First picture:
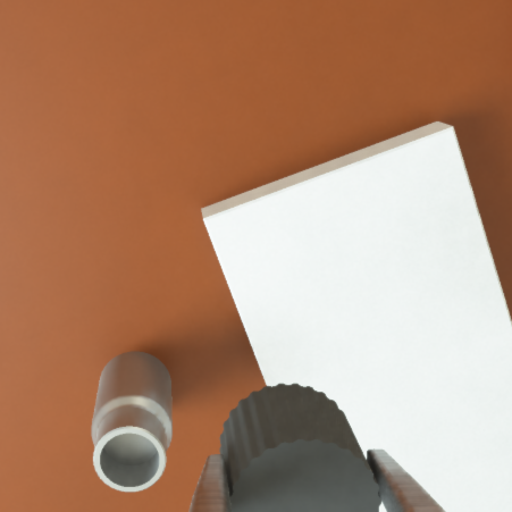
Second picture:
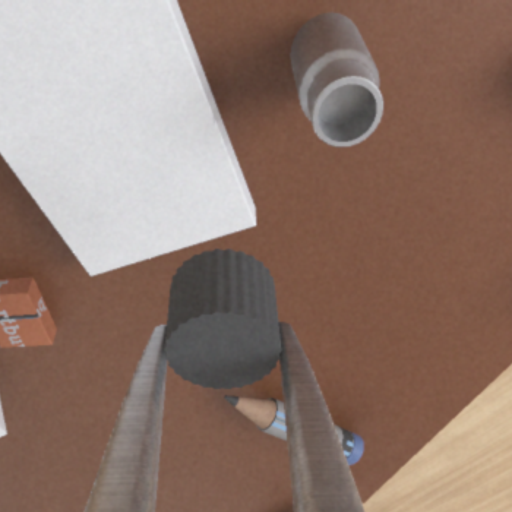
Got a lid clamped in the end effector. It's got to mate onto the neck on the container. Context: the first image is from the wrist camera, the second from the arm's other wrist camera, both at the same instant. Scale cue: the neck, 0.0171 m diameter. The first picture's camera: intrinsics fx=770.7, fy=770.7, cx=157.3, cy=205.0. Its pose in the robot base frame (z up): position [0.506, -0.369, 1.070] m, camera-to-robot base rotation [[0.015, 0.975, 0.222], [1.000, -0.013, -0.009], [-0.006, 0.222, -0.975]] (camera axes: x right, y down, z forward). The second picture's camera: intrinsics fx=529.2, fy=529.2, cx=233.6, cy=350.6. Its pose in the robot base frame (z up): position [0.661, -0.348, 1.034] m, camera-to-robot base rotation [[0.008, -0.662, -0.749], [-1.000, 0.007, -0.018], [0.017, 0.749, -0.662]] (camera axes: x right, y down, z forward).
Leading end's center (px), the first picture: x=285, y=443
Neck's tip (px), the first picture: x=129, y=460
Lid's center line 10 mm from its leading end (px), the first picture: x=294, y=475
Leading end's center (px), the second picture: x=222, y=290
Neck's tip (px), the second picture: x=347, y=114
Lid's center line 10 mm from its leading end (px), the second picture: x=222, y=321
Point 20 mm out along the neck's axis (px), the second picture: x=362, y=156
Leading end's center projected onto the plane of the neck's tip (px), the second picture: x=222, y=203
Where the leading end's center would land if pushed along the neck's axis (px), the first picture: x=261, y=361
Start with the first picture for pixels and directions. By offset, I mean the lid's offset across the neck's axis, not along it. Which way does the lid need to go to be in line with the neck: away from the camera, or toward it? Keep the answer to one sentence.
It needs to go away from the camera.
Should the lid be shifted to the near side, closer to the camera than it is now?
No
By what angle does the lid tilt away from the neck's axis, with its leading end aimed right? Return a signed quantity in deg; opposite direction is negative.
0
